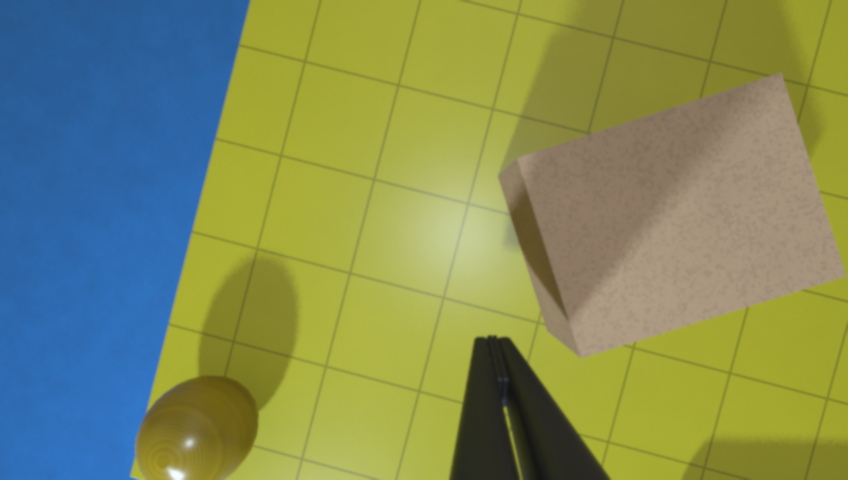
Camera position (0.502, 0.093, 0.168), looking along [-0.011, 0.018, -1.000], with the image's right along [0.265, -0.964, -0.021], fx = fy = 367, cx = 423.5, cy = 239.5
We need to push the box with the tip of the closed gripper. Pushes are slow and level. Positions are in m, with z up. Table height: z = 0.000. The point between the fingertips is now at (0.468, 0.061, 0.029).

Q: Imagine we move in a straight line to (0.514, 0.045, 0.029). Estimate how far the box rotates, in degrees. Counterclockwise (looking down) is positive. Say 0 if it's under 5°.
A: -10
